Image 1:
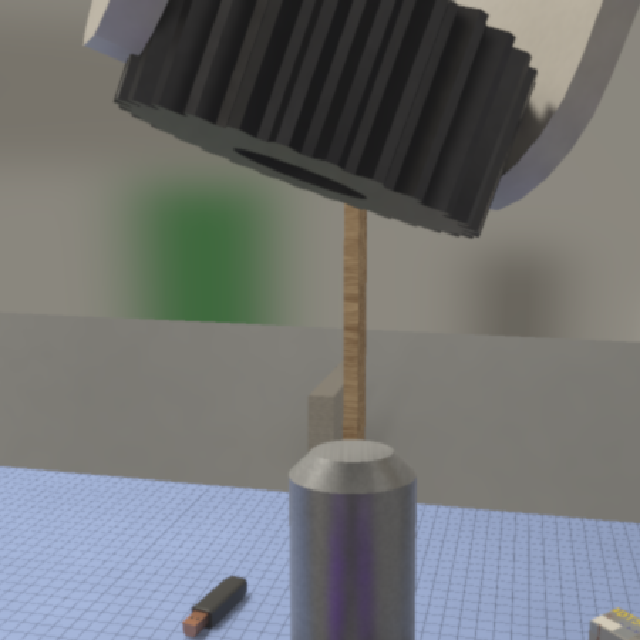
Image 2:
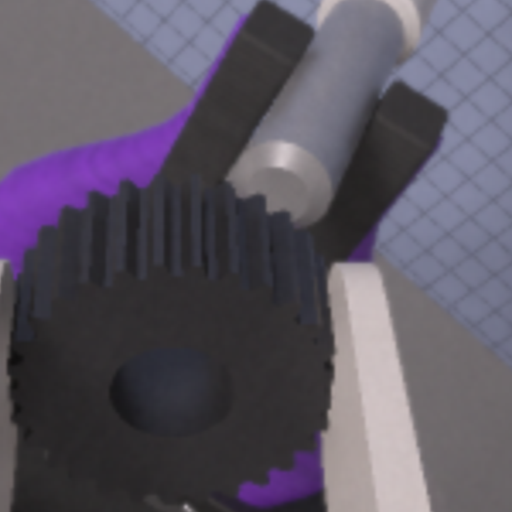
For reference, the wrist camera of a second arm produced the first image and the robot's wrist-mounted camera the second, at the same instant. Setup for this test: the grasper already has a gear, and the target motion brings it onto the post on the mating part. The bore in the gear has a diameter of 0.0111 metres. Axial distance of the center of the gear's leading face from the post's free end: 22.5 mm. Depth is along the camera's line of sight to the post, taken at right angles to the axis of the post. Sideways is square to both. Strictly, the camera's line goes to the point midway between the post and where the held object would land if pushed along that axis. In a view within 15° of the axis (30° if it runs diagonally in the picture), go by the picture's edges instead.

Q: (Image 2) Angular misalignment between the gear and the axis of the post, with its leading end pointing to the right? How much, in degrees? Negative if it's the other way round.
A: -20
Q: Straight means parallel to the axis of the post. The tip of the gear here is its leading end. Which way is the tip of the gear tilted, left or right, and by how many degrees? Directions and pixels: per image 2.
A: Left, 20 degrees
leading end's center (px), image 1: (300, 174)
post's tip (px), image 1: (352, 450)
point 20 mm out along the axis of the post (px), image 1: (352, 207)
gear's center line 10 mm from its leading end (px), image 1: (343, 51)
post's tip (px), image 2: (278, 194)
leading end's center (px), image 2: (172, 298)
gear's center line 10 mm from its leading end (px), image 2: (172, 374)
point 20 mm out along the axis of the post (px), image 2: (222, 298)
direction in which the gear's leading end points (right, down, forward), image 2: [0.00, -0.60, 0.80]
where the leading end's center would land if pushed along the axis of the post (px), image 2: (240, 182)
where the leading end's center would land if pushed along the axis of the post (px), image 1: (302, 454)
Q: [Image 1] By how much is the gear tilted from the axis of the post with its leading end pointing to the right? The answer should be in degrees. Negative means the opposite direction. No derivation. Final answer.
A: -20
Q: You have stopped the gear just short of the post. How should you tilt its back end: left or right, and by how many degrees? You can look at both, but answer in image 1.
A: Left, 20°
